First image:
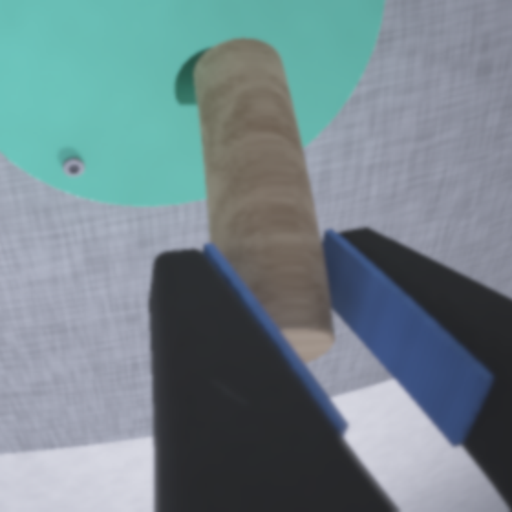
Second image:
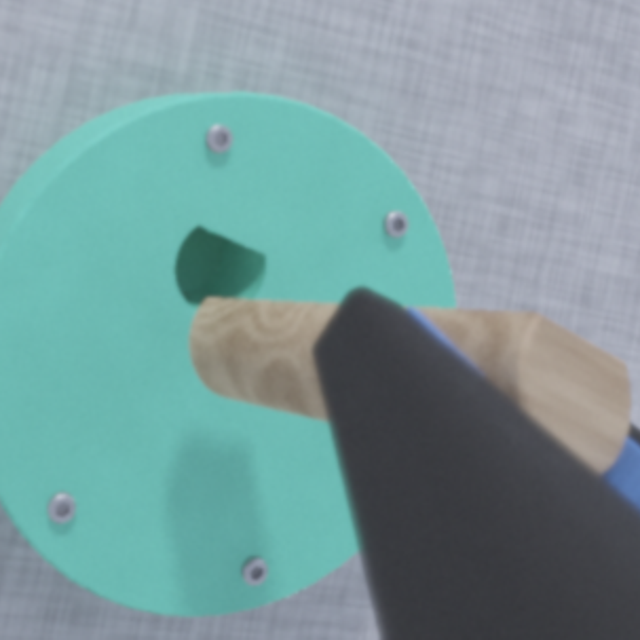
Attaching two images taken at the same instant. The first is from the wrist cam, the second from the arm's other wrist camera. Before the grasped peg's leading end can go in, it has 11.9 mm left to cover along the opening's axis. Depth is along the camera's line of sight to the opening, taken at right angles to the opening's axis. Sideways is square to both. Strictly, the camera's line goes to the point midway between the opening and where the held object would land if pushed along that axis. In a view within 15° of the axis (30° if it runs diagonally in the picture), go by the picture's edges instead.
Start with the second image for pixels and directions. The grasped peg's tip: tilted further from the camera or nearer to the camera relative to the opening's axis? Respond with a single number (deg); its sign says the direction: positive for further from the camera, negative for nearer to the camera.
-5
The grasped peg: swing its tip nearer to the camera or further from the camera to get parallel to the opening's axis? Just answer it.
Further
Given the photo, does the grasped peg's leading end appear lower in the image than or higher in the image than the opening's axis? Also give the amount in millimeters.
9.3 mm lower
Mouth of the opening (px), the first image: [214, 83]
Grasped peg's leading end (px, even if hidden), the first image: [238, 70]
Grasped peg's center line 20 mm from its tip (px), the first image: [254, 163]
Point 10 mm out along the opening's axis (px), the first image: [228, 111]
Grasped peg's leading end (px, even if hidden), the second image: [232, 342]
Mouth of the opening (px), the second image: [221, 266]
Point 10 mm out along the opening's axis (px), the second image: [249, 280]
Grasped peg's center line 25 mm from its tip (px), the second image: [361, 359]
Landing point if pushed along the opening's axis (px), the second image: [200, 320]
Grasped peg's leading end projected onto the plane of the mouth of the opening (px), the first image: [219, 40]
